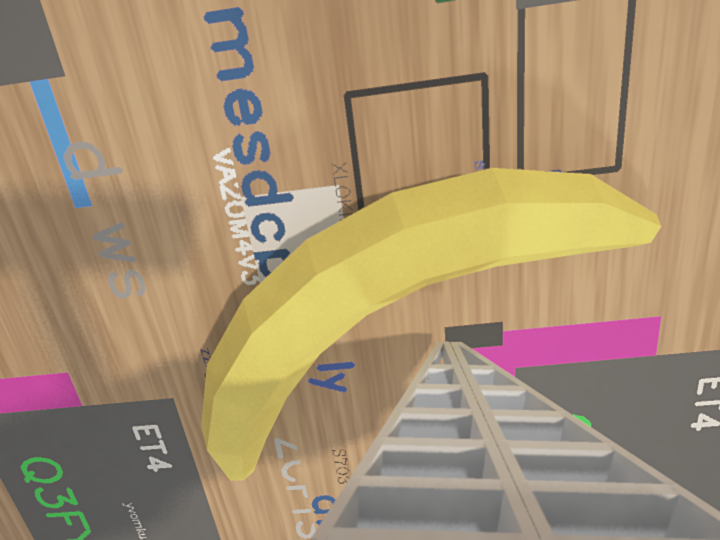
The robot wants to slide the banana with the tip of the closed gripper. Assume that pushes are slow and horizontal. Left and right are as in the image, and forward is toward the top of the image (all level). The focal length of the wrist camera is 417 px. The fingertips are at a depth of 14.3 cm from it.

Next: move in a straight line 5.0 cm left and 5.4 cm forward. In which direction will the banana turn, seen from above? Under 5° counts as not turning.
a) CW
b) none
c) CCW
c
